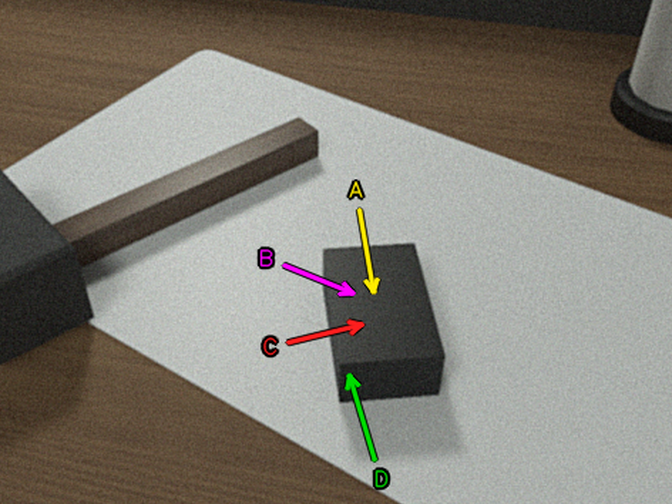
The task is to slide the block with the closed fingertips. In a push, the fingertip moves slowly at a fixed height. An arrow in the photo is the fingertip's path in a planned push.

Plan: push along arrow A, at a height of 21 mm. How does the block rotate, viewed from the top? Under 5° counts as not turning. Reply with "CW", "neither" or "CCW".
neither
